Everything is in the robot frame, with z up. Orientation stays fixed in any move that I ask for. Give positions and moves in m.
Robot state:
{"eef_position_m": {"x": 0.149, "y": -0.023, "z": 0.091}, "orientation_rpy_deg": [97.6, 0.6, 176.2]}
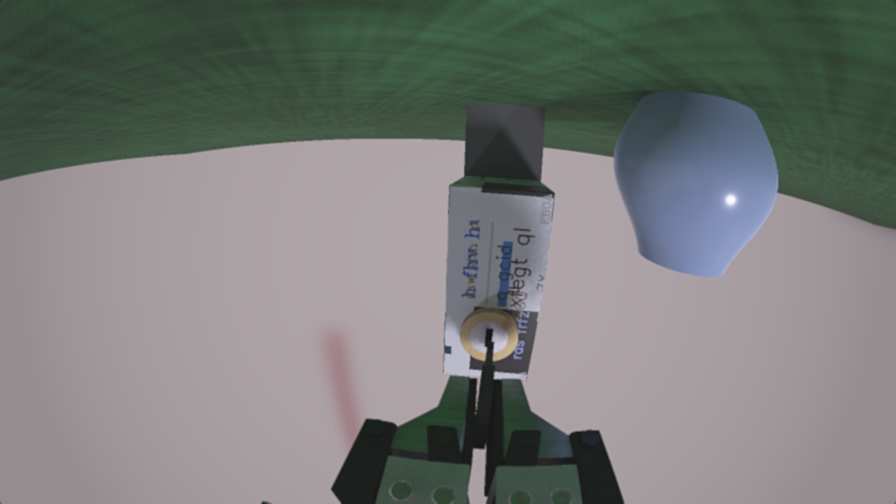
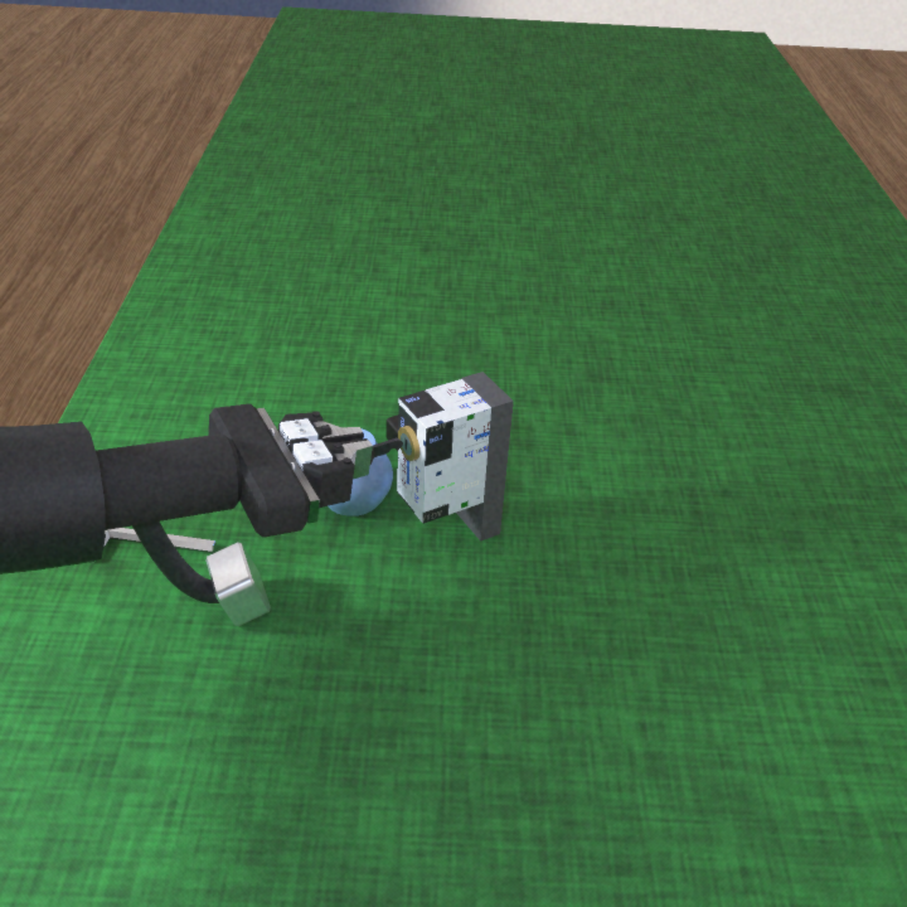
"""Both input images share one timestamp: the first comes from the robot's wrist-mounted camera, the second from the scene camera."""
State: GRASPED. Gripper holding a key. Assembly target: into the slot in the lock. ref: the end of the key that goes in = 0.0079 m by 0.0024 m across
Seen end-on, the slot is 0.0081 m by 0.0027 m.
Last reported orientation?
[97.6, 0.6, 176.2]
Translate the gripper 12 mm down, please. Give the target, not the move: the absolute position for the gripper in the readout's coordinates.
{"x": 0.149, "y": -0.023, "z": 0.079}
